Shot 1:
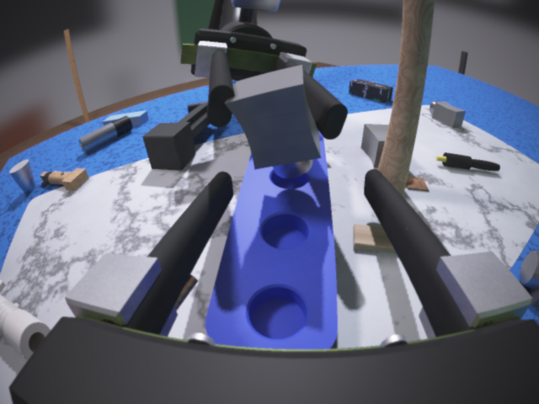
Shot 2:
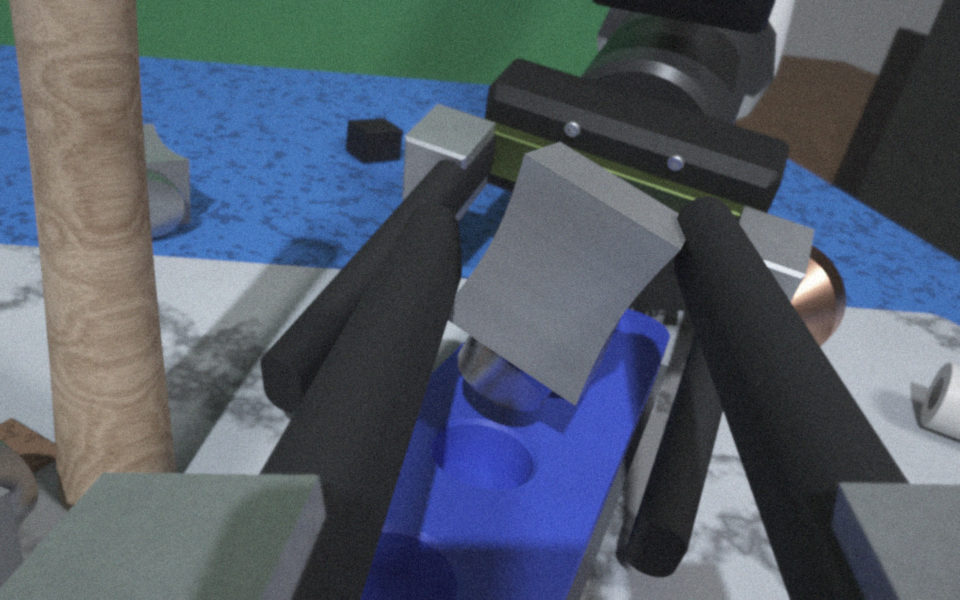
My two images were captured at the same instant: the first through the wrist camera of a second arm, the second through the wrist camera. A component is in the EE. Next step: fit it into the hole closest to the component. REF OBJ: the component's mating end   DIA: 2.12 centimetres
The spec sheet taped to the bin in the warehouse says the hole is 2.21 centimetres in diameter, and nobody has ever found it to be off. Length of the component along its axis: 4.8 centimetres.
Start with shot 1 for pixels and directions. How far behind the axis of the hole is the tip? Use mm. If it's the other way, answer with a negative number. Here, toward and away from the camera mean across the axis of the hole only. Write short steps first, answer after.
Shot 1: tip at (293, 165), hole at (289, 175)
Shot 2: tip at (500, 379), hole at (483, 451)
Let g be the gap along the axis, d the offset away from shot 1's camera, and s the offset to the right in shot 1
s ≈ 2.0 mm
In shot 1 it looks 5.5 mm out along the axis: 0.79 g + 0.61 d - 0.01 s = 5.5
In shot 2 it looks 15.8 mm out along the axis: 0.81 g - 0.58 d + 0.12 s = 15.8
Solving: g = 13.3 mm, d = -8.2 mm
Answer: -8.2
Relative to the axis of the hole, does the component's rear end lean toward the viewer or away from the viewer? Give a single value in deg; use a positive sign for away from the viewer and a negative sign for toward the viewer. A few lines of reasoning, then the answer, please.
If it were straight, the component would be seen about 55° from end-on
It's seen about 52° from end-on
Its rear end leans 55 - 52 = 3° toward the viewer, so its tip points away from the viewer
Answer: -3
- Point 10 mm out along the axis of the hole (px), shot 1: (289, 161)
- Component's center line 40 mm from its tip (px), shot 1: (271, 97)
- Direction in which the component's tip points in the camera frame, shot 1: [0.30, 0.67, 0.68]
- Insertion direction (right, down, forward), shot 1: [0.04, 0.73, 0.68]
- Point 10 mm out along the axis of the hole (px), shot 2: (493, 413)
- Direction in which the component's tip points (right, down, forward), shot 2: [-0.45, 0.80, 0.41]
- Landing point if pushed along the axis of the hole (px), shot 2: (487, 429)
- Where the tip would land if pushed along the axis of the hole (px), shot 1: (293, 184)
